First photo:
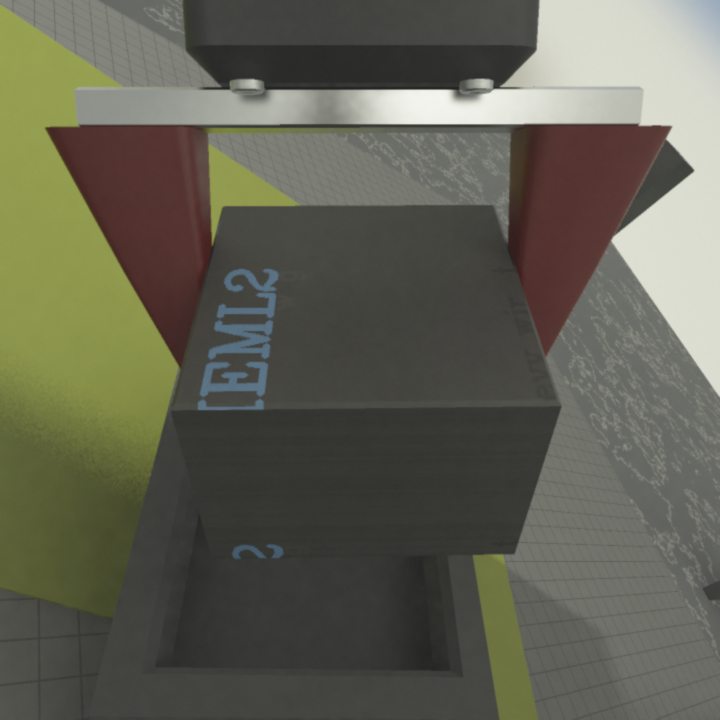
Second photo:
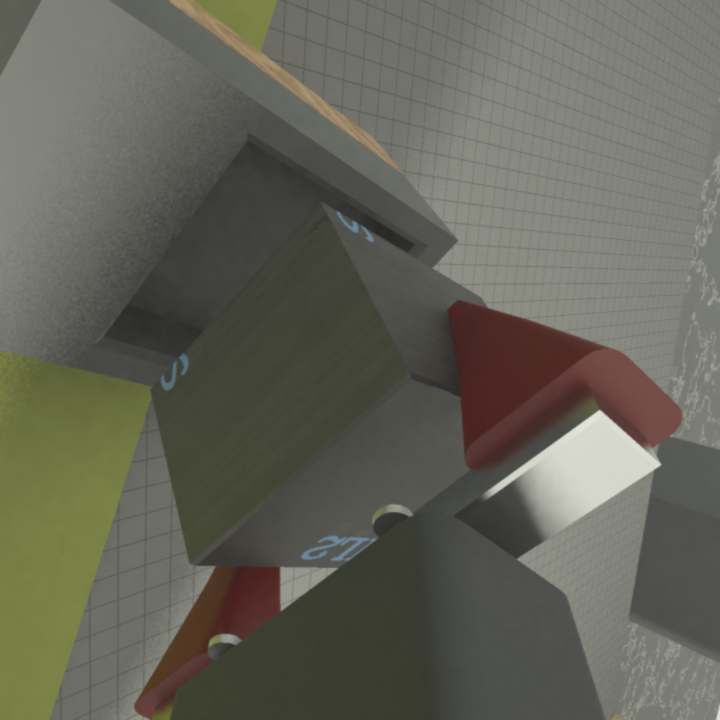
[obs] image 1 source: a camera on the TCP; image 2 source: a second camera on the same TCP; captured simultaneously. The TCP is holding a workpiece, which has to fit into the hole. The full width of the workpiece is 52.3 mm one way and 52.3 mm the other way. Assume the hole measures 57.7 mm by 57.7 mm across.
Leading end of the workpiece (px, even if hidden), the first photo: [360, 441]
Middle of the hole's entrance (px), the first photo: [310, 534]
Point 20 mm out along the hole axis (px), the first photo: [313, 480]
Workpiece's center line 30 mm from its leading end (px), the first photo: [362, 329]
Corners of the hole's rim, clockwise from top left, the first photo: [200, 431], [424, 440], [452, 666], [153, 662]
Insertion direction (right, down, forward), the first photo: [-0.08, 0.73, 0.68]
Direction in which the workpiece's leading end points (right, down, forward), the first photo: [-0.01, 0.73, 0.68]
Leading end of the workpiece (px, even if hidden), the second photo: [324, 338]
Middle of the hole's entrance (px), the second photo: [271, 292]
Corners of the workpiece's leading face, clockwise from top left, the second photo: [319, 203], [476, 296], [328, 427], [154, 385]
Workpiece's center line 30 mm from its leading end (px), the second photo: [376, 455]
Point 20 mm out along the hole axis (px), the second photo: [300, 347]
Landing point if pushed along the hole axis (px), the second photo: [281, 259]
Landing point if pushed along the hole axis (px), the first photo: [350, 519]
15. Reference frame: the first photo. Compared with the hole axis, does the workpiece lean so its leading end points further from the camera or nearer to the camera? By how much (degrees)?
0°
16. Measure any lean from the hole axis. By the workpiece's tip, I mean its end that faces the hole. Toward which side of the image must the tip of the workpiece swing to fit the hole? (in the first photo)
Left
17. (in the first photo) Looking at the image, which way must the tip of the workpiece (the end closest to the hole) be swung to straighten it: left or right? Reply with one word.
left
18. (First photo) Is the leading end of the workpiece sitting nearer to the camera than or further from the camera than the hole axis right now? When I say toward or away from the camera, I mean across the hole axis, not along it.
Further
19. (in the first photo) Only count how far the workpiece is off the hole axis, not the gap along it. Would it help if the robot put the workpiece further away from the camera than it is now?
No
